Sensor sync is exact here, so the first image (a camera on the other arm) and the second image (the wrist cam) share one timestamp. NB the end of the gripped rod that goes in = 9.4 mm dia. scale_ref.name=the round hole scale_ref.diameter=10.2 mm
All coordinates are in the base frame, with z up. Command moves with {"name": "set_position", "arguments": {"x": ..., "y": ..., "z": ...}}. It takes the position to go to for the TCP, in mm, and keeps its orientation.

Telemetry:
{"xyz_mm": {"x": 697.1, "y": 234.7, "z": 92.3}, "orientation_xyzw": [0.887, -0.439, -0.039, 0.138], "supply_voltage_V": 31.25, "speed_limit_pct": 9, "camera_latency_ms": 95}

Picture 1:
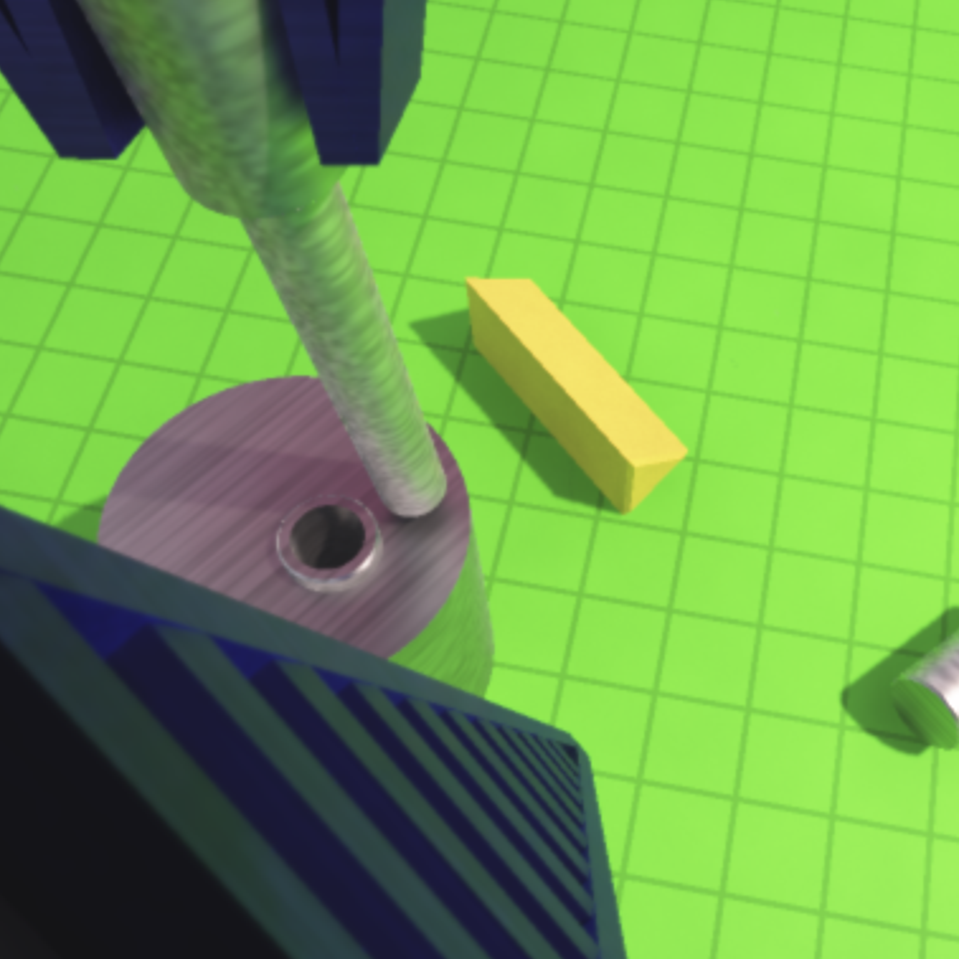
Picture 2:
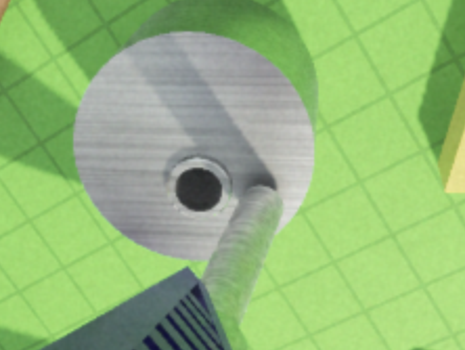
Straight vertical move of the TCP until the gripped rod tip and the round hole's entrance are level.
{"name": "set_position", "arguments": {"x": 697.1, "y": 234.7, "z": 91.7}}
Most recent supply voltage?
31.25 V
